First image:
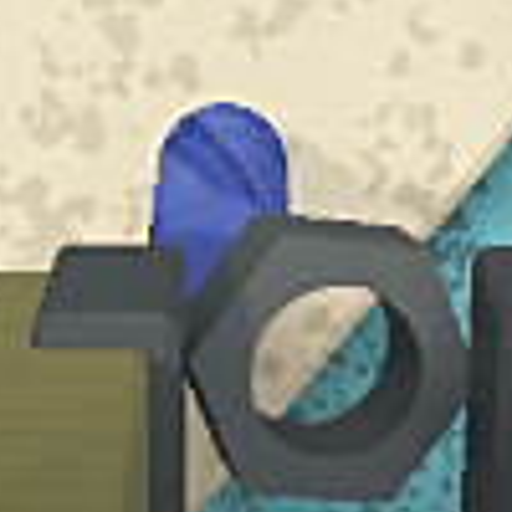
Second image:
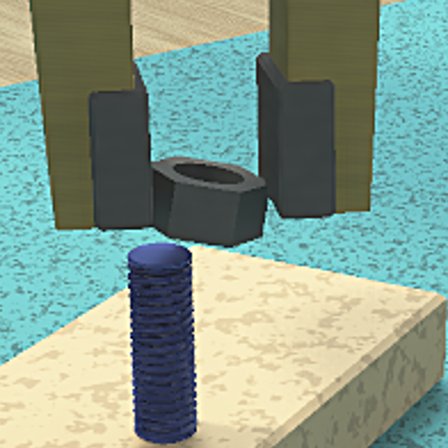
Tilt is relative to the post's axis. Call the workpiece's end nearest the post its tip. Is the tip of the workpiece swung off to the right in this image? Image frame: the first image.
No.
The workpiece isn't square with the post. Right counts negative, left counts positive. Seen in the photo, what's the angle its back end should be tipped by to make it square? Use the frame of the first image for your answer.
11°
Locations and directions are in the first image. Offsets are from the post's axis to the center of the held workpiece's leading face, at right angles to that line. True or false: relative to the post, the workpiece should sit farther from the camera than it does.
False
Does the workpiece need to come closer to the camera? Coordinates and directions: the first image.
Yes.
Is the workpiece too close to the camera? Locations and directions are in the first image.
No.
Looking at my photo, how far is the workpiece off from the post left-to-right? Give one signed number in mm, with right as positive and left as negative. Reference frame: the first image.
+4 mm
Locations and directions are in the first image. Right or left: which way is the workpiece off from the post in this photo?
It's off to the right.
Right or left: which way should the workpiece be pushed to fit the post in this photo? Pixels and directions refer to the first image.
It should be pushed to the left.
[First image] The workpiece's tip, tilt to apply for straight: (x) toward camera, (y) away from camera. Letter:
x
